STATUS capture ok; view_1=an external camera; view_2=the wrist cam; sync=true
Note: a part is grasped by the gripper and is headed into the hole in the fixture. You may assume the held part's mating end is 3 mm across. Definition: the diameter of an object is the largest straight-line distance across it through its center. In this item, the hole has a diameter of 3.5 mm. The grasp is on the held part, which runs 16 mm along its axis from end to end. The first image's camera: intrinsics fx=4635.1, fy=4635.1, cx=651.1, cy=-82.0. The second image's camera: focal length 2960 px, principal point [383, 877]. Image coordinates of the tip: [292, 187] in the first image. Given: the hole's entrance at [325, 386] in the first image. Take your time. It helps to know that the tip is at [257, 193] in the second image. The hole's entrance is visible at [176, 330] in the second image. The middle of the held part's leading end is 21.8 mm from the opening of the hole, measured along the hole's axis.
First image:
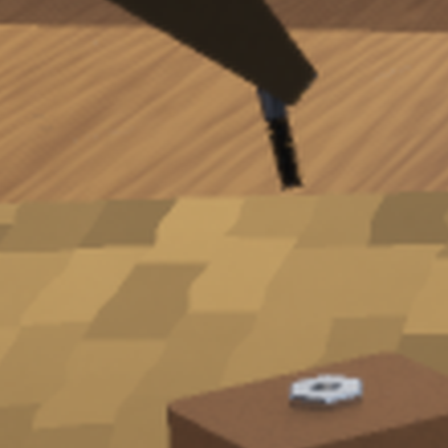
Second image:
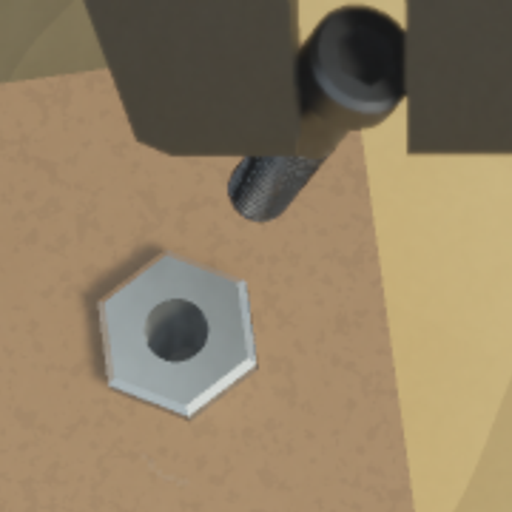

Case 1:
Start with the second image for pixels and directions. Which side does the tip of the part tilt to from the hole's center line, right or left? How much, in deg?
left, 20.2°

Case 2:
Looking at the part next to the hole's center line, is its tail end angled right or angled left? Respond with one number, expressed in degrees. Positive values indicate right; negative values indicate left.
20.2
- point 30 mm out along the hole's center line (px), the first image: [309, 127]
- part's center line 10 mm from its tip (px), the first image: [272, 101]
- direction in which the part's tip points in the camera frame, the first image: [0.24, 0.97, -0.09]
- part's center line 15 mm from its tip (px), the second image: [359, 63]
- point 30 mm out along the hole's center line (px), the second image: [110, 140]
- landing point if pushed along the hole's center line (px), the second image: [284, 324]
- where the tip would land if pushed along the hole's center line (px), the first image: [304, 373]
